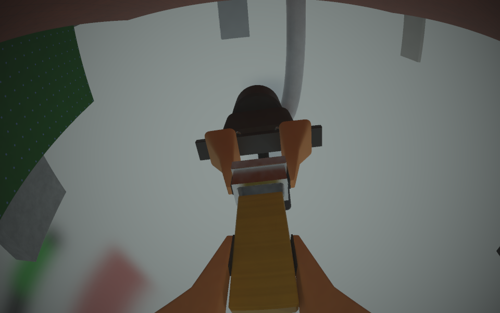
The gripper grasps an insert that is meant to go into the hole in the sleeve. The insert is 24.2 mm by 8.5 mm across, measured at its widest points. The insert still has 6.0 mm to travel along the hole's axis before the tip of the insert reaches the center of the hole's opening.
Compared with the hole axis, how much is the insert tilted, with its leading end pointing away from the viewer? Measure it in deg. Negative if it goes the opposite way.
0

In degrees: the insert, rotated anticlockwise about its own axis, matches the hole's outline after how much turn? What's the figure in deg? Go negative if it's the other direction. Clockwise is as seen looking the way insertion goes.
0

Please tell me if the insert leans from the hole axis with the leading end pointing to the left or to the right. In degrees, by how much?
0 deg

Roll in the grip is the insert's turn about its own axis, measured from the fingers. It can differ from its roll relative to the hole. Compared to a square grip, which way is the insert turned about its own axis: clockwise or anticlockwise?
anticlockwise
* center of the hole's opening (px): [260, 192]
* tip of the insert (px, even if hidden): [260, 198]
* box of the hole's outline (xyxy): [237, 183, 283, 201]
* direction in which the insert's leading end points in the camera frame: [0.01, -0.48, 0.88]
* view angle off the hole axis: 38 deg
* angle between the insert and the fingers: 6 deg
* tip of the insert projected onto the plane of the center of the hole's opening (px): [260, 191]
